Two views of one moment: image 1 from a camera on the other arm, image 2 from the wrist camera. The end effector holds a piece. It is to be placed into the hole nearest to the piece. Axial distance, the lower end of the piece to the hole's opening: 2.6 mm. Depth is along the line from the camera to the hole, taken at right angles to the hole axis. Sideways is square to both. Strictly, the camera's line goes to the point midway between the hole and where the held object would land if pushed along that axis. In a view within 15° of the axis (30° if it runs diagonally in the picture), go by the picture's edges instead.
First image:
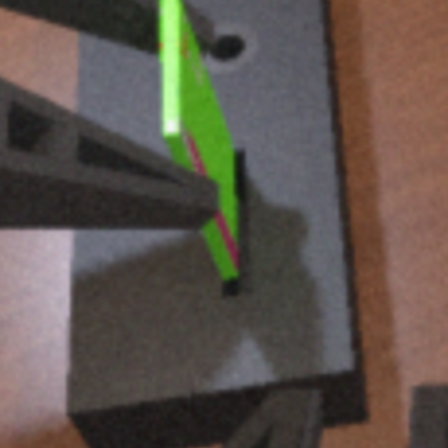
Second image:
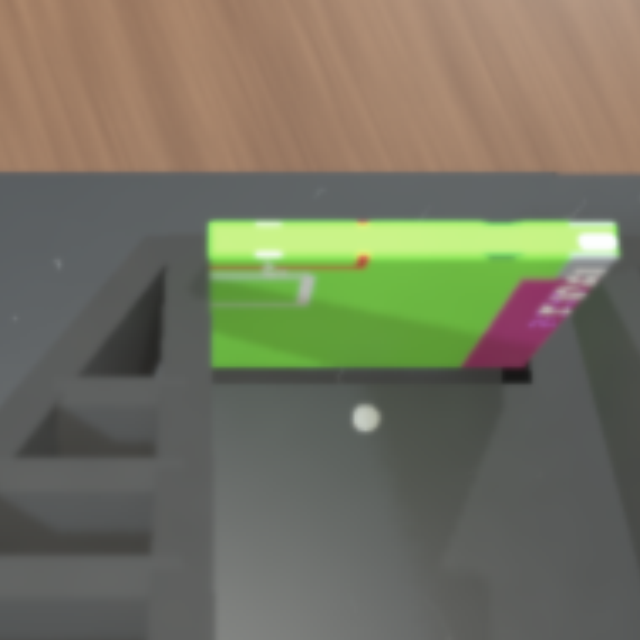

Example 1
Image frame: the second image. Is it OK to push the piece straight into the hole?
Yes. It's lined up and straight, so guide it straight in.

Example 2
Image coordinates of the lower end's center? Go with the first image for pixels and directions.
x=228, y=209

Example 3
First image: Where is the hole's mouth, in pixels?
x=234, y=220

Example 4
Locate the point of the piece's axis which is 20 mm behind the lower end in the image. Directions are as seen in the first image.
x=193, y=121

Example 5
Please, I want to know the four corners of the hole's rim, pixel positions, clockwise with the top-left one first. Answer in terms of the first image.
x=217, y=152, x=245, y=148, x=252, y=293, x=222, y=297

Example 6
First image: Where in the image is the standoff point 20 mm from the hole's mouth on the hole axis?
x=201, y=134

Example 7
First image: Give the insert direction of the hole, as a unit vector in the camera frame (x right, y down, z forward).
[0.08, 0.57, 0.82]

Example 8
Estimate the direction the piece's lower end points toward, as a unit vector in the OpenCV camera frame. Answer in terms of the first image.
[0.08, 0.57, 0.82]

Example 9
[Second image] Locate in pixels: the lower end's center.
x=365, y=353

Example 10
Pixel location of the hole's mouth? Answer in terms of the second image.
x=364, y=357

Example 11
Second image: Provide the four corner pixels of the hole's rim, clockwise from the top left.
x=197, y=330, x=529, y=331, x=532, y=383, x=197, y=383

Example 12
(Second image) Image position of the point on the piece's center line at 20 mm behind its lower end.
x=393, y=289

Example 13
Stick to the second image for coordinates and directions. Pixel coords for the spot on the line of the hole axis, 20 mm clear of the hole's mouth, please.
x=391, y=292

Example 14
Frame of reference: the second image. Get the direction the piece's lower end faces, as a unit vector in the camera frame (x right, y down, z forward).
[0.00, 0.26, 0.97]

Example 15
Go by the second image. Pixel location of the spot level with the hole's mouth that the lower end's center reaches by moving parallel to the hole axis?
x=362, y=361

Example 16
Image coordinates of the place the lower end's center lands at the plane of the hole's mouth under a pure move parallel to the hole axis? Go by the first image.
x=232, y=220

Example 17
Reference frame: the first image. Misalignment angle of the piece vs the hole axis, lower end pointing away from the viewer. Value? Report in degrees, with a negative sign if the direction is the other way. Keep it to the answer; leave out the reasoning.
-0.3
